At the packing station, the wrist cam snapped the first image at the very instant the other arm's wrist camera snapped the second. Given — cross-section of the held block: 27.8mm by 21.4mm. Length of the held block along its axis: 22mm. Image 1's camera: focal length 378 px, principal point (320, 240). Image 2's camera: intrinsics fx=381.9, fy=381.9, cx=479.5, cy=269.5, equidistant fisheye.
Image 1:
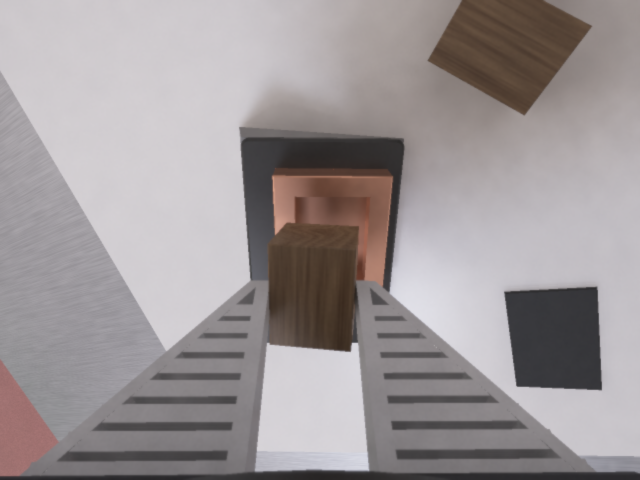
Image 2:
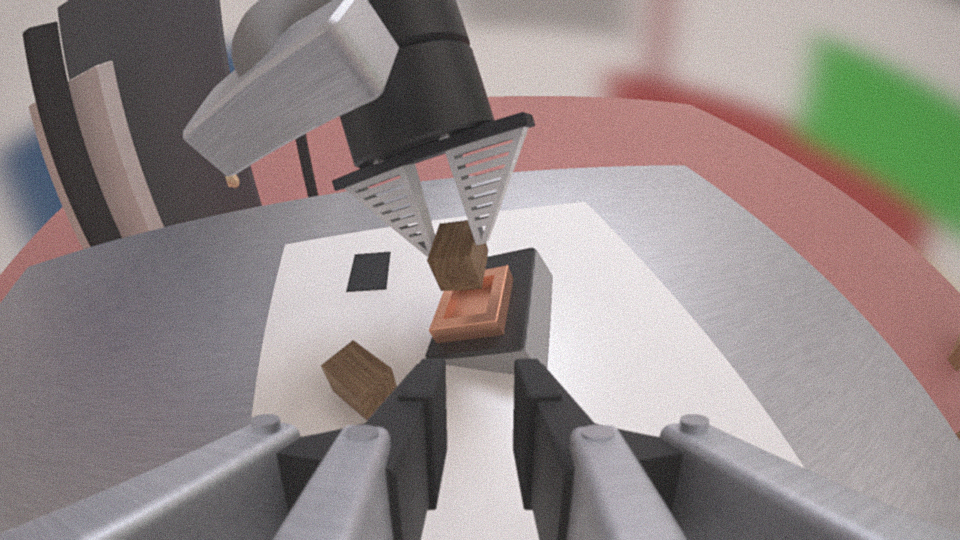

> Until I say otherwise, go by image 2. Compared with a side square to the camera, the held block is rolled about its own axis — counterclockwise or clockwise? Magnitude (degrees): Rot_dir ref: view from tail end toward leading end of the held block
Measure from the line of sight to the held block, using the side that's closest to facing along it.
24 degrees clockwise
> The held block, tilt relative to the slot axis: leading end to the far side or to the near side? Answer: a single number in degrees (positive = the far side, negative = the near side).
11
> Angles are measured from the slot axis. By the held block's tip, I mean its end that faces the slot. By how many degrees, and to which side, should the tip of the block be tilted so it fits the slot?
4° to the right
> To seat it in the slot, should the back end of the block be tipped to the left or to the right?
left
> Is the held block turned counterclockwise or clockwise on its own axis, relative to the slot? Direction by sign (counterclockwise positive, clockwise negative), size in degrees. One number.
0
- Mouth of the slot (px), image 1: (331, 240)
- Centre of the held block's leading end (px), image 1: (321, 268)
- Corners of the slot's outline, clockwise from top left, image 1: (294, 196), (370, 197), (364, 280), (295, 280)
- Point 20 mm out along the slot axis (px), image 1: (334, 269)
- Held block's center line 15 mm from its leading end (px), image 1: (314, 288)
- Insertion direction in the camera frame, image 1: [-0.01, -0.41, 0.91]
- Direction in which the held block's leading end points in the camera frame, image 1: [0.13, -0.28, 0.95]
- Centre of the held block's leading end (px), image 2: (465, 270)
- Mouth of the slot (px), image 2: (469, 296)
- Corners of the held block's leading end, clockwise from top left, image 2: (451, 254), (488, 250), (481, 289), (440, 291)
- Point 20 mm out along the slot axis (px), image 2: (455, 267)
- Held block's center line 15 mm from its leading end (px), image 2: (457, 249)
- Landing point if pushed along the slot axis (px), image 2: (476, 292)
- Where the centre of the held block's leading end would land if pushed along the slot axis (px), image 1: (320, 246)
